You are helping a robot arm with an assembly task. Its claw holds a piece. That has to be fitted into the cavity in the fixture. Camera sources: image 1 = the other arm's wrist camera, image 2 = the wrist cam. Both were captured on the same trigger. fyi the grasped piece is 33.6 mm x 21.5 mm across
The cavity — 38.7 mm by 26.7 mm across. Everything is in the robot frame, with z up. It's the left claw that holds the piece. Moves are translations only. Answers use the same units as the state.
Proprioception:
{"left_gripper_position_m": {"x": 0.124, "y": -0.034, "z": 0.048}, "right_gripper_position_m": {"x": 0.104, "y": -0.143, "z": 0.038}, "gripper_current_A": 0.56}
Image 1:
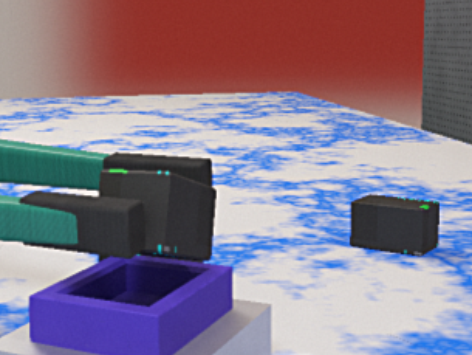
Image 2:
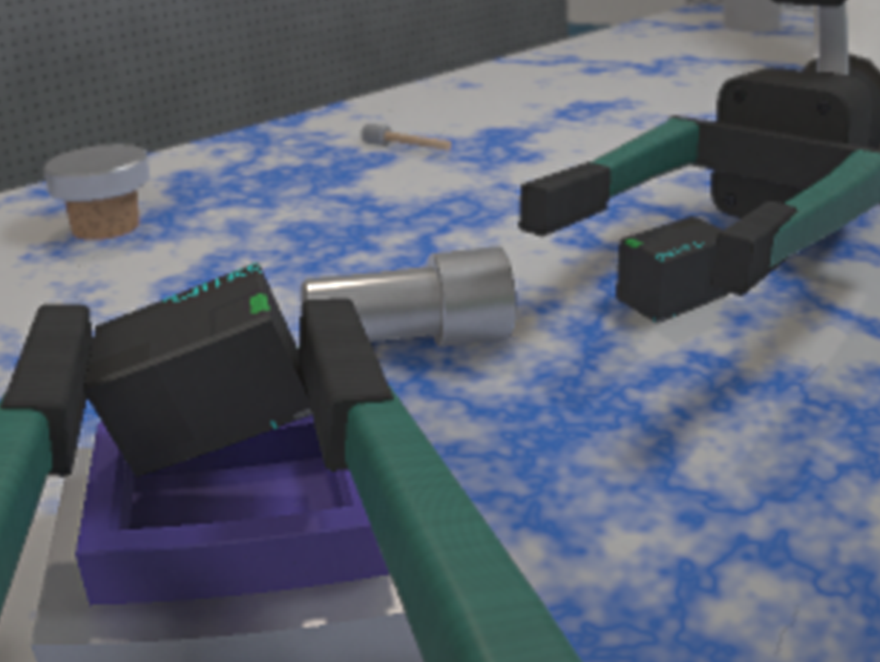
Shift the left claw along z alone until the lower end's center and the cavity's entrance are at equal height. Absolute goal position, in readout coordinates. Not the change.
{"x": 0.124, "y": -0.034, "z": 0.040}

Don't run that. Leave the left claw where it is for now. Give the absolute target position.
{"x": 0.124, "y": -0.034, "z": 0.048}
